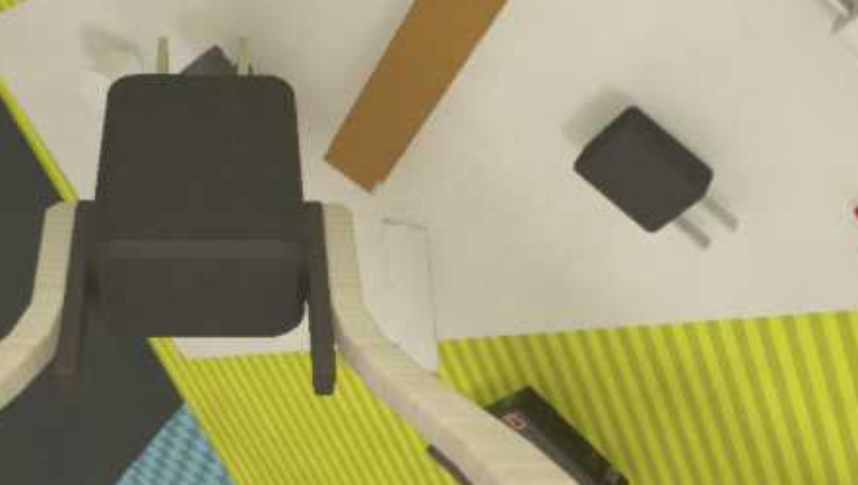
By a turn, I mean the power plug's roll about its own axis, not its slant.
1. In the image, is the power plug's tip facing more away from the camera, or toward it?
Away
